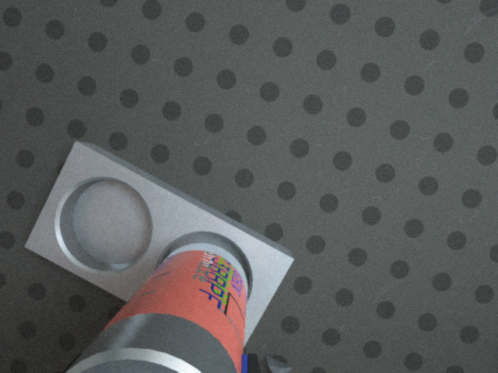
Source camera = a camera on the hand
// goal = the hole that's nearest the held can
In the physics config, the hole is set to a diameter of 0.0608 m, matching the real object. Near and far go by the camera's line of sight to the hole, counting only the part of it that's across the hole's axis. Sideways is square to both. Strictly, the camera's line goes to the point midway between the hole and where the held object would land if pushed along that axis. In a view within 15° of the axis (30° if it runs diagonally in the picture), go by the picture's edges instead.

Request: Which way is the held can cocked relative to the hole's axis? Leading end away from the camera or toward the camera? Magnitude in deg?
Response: 3° toward

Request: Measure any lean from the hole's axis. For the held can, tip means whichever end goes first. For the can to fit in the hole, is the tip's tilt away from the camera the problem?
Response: No

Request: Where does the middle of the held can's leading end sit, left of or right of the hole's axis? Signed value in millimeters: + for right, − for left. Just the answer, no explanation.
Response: 1.1

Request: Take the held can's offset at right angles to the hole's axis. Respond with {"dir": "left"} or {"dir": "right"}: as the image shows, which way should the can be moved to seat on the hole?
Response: {"dir": "left"}
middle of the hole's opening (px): (203, 280)
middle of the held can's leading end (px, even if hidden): (202, 286)
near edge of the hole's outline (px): (223, 238)
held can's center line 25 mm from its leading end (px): (193, 306)
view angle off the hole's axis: 23°
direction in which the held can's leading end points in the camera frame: [0.03, -0.13, 0.99]
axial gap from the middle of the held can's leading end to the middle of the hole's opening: 10.4 mm
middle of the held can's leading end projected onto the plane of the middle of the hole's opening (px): (204, 280)
